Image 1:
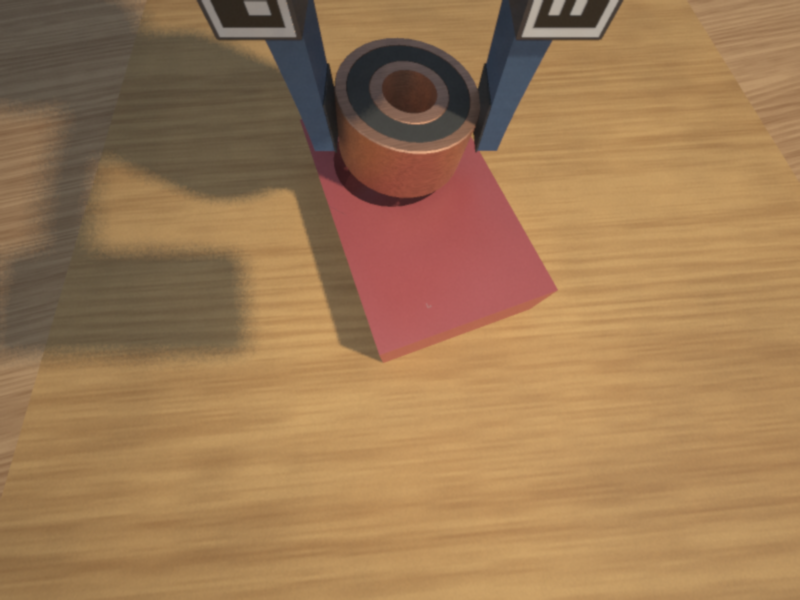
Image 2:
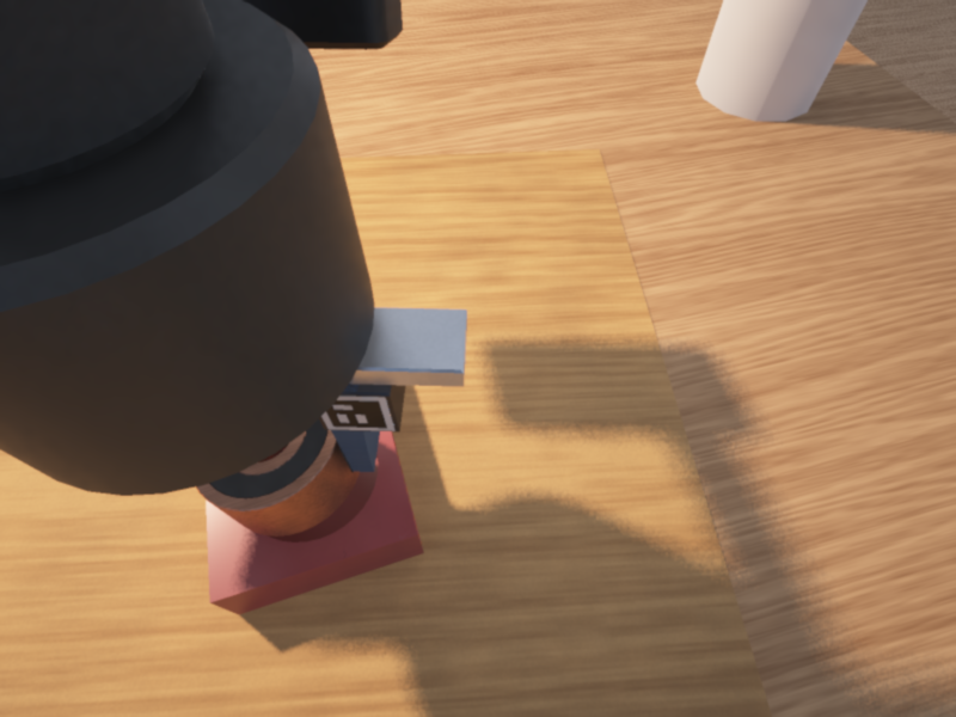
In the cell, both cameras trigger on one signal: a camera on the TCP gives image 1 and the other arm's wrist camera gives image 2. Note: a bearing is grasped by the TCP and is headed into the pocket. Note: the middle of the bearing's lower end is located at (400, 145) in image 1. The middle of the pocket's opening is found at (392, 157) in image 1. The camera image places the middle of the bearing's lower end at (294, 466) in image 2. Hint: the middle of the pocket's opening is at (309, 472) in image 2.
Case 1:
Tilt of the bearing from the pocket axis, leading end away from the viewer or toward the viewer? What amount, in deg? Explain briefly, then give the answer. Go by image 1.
Leading end at (400, 145)
10 mm back along its center line: (405, 119)
If it were straight, that would be at (400, 118)
The difference has a component of 1.0 px toward the viewer
At about 2.49 px/mm, that's 1.0 / 2.49 = 0.4 mm
Its top leans asin(0.4 / 10) = 2° that way, so its leading end points away from the viewer
So: Away, 2°
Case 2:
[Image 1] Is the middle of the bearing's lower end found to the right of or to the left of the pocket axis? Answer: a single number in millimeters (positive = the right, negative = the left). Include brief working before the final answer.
Leading end at (400, 145), pocket at (392, 157)
Gap along the axis ≈ 5.0 mm
Pushed straight in, it lands at (400, 156)
Its miss has a component of 8.6 px to the right
Scale that way ≈ 2.84 px/mm
Offset = 8.6 / 2.84 = 3.0 mm
So: 3.0
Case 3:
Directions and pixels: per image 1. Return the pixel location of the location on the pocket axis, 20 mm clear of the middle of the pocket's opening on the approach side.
(390, 103)
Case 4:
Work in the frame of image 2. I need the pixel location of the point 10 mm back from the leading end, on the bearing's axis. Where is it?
(279, 451)
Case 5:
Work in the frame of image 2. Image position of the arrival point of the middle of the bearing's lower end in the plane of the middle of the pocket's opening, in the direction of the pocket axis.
(299, 473)
